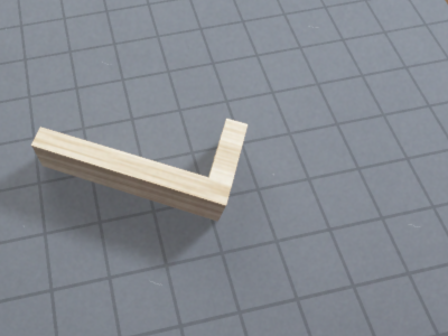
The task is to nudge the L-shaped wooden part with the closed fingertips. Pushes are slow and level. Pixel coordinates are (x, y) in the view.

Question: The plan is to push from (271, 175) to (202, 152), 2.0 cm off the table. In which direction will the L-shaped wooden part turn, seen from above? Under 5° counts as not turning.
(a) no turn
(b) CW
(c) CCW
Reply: c

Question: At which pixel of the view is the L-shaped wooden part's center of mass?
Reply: (154, 171)
